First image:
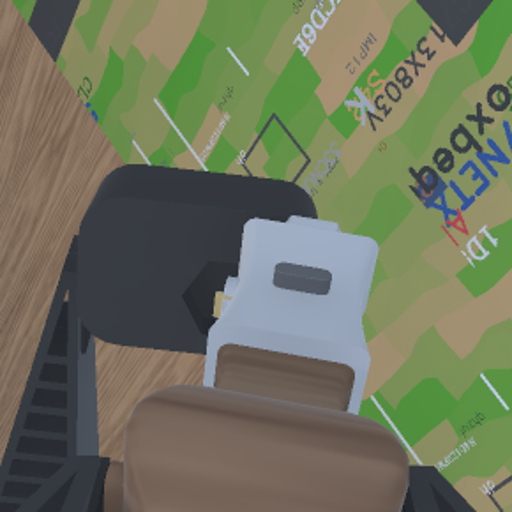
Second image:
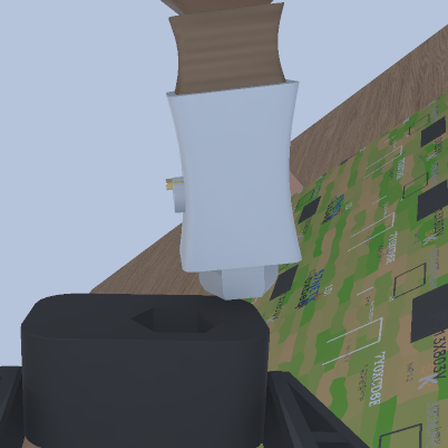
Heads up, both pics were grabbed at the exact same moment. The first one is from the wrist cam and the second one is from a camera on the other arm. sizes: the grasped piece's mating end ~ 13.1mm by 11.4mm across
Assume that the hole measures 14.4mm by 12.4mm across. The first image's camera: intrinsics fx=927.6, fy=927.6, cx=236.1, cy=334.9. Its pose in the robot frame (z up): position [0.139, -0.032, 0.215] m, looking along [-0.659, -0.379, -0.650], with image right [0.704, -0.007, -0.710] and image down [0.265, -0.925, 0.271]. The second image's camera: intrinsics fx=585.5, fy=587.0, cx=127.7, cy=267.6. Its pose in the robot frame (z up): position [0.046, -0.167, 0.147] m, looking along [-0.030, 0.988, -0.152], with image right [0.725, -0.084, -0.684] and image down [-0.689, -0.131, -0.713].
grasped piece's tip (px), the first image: [309, 249]
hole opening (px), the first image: [228, 300]
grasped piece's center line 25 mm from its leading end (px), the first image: [290, 345]
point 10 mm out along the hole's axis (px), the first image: [225, 330]
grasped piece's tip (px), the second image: [239, 287]
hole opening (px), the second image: [177, 319]
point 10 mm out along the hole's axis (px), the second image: [179, 254]
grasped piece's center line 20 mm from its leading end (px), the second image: [232, 169]
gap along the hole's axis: 2.5 mm
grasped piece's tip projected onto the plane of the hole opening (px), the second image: [238, 301]
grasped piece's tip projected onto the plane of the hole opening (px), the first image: [308, 243]

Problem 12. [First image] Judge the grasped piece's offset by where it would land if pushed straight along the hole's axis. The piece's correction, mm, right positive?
-12.0 mm

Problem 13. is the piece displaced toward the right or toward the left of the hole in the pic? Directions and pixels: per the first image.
toward the right

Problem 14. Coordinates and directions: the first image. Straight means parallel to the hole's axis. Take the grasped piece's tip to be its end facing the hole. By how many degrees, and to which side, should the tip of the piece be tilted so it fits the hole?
7.5° to the left

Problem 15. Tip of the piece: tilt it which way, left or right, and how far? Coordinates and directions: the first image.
7.5° to the left

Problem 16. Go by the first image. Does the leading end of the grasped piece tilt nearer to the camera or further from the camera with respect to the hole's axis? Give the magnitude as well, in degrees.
6.6° nearer

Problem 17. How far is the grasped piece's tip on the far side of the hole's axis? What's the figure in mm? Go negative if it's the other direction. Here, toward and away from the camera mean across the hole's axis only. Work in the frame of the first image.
-9.4

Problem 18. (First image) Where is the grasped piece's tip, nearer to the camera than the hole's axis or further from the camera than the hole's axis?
nearer

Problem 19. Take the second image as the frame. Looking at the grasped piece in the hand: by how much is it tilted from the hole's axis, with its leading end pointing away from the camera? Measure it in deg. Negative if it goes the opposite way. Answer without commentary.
+8.2

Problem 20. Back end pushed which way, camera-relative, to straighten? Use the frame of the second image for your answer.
Away from the camera.
